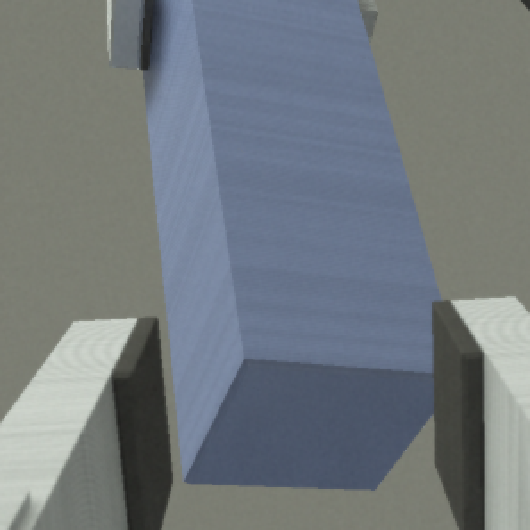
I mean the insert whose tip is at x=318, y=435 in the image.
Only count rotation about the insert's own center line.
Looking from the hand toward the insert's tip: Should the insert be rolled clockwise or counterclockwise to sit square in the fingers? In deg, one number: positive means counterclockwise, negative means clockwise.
-9
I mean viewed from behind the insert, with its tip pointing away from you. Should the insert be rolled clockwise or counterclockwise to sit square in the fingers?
Clockwise
